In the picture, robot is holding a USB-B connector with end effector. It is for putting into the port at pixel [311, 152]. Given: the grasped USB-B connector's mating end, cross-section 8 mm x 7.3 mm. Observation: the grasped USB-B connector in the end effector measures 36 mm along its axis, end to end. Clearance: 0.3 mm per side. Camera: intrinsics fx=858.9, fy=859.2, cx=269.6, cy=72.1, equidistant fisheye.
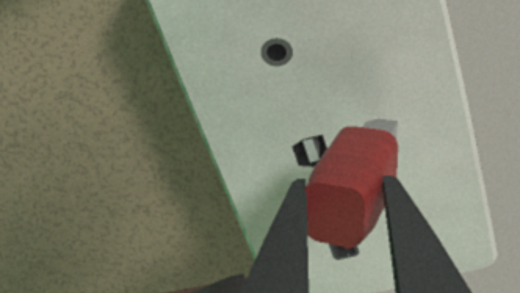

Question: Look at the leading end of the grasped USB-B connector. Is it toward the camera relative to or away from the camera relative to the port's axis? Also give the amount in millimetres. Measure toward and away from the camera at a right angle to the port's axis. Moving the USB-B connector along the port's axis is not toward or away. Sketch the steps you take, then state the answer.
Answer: Tip at [381, 134], port at [311, 152]
Gap along the axis ≈ 6.9 mm
Pushed straight in, it lands at [378, 117]
Its miss has a component of 28.2 px toward the camera
Scale that way ≈ 3.54 px/mm
Offset = 28.2 / 3.54 = 8.0 mm
Final answer: Toward, 8.0 mm
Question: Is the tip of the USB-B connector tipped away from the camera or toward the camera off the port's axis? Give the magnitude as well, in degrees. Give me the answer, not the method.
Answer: Away, 11 deg
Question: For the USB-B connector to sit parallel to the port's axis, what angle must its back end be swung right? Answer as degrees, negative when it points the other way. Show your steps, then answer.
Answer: Tip at [381, 134]
30 mm back along its center line: [343, 199]
If it were straight, that would be at [394, 223]
The difference has a component of 48.9 px left
At about 5.18 px/mm, that's 48.9 / 5.18 = 9.4 mm
Its back end leans asin(9.4 / 30) = 18° that way, so its tip points right
Final answer: 18
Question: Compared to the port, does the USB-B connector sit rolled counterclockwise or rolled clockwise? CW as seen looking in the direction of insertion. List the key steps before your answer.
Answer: Across its tip, its midline runs from [365, 132] to [397, 136]
Matched to the port, that would run from [365, 136] to [396, 133]
So it's rolled about 14° clockwise
Final answer: Clockwise
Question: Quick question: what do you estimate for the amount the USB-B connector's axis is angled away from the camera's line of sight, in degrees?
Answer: 28 deg
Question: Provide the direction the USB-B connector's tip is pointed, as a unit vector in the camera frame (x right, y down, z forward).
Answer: [0.35, -0.35, 0.87]
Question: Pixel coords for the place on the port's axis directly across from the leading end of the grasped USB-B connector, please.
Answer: [311, 170]
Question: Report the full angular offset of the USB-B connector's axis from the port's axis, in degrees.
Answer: 21 deg
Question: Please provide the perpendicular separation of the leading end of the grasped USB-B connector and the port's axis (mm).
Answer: 18.1 mm
